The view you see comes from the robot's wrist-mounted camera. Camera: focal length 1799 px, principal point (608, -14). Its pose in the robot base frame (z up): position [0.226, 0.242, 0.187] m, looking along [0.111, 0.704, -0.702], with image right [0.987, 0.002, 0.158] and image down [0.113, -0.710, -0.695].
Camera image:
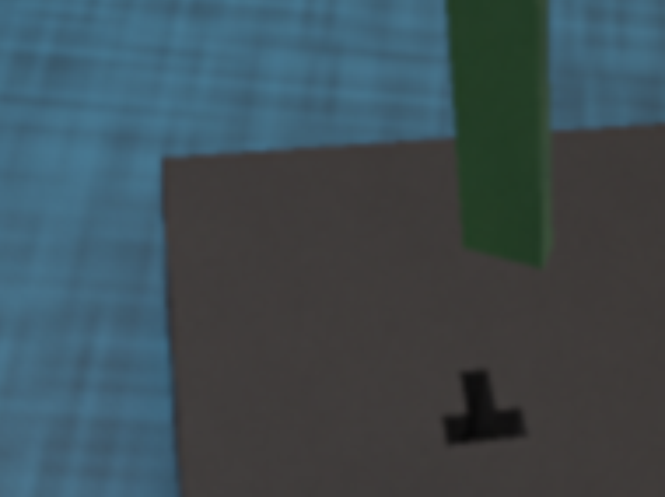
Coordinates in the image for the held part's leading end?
(516, 225)

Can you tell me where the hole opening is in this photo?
(480, 405)

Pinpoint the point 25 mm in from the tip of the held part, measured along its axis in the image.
(510, 47)

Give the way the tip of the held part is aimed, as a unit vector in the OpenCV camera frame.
[-0.02, 0.68, 0.73]

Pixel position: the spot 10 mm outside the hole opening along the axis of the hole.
(491, 352)

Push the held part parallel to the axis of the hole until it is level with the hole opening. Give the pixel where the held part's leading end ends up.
(480, 404)

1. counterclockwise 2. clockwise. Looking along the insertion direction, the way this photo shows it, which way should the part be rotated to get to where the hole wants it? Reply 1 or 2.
1

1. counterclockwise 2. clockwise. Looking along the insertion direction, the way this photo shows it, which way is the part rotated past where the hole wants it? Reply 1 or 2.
2

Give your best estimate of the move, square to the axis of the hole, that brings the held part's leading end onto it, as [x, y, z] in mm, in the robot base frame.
[0.0, -0.1, 0.0]

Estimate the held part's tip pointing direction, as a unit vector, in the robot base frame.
[0.14, 0.03, -0.99]

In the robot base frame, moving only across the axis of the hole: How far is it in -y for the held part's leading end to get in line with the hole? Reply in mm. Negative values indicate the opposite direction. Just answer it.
0.1

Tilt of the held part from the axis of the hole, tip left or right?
Right

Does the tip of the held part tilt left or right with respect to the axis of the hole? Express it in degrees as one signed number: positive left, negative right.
-8

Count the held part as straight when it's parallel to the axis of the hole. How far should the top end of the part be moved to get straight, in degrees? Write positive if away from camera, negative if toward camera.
+3°

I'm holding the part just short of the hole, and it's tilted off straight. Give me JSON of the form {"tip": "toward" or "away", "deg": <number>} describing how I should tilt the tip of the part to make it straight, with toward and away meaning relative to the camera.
{"tip": "toward", "deg": 3}

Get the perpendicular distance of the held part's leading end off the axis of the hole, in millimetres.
0.1 mm
